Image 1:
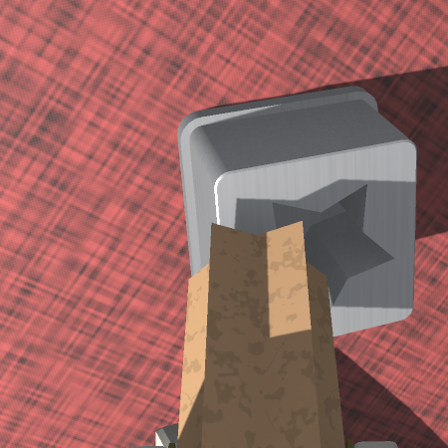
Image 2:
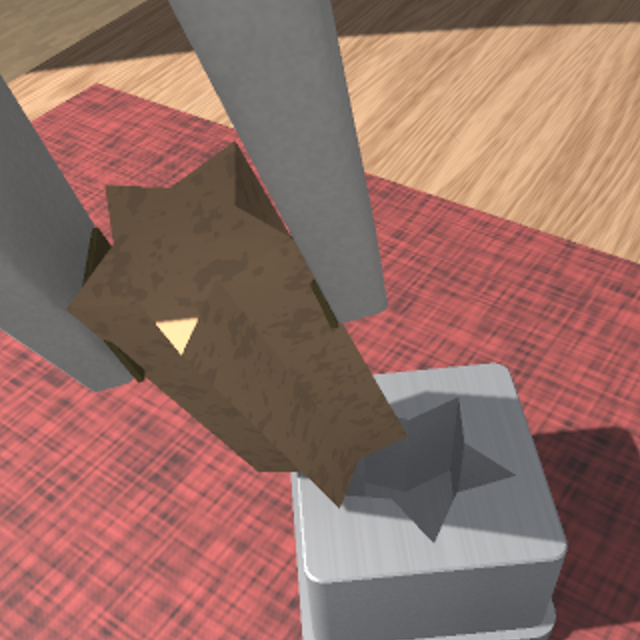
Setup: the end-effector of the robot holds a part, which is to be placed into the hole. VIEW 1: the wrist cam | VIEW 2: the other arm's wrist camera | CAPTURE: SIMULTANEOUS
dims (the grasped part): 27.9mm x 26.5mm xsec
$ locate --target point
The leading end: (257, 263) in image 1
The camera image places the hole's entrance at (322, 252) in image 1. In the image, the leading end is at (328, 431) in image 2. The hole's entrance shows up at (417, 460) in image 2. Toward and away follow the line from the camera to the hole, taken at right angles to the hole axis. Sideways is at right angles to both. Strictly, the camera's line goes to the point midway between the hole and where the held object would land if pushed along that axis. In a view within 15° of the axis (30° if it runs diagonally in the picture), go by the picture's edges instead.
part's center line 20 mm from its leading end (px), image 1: (259, 350)
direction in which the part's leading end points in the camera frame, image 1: [-0.02, -0.61, 0.80]
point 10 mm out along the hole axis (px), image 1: (340, 278)
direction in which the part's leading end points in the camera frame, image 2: [0.30, 0.37, 0.88]
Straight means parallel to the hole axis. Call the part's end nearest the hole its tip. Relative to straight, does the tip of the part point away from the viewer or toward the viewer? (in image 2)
away
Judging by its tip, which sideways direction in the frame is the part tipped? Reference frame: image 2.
Right
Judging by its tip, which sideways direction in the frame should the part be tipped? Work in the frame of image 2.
Left
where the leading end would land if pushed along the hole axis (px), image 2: (329, 449)
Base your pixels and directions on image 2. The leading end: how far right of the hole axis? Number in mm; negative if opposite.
-15.9
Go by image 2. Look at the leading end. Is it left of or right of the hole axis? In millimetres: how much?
15.9 mm left
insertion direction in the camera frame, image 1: [-0.28, -0.33, 0.90]
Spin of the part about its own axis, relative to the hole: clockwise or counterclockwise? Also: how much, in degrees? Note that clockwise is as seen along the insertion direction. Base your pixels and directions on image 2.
0°
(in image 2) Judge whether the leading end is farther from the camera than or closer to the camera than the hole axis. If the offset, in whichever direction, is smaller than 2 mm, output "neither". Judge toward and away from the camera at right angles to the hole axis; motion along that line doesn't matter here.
farther
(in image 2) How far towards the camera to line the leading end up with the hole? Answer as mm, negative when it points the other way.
2.5
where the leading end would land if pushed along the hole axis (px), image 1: (250, 249)
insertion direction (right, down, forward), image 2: [0.06, 0.66, 0.75]
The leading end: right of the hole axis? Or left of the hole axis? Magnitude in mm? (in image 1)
12.4 mm left
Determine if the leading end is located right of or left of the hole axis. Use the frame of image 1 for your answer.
left
